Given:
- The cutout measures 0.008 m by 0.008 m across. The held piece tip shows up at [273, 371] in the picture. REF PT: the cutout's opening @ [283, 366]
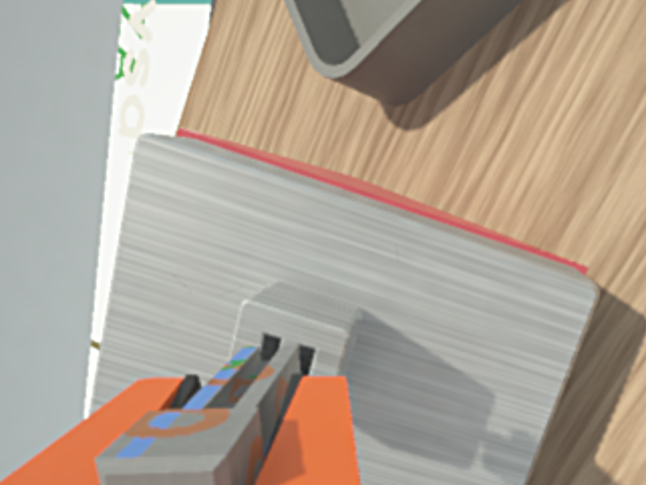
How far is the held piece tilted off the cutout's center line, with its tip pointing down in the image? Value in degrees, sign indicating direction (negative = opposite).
-1
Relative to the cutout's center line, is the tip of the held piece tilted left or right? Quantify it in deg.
Left, 1°
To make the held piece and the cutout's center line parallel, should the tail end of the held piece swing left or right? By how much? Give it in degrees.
Left, 1°
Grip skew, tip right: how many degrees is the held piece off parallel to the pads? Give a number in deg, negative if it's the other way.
-3
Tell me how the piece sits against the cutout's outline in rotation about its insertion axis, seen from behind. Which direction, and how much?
Counterclockwise, 19 degrees
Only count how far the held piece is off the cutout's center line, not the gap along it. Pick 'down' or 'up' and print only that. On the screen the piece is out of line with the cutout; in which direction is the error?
up
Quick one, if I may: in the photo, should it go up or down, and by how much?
Down, 1 mm
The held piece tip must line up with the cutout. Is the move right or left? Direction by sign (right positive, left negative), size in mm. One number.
-1
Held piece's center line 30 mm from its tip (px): [210, 458]
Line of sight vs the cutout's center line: 20°
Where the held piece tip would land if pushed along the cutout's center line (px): [286, 356]
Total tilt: 2°
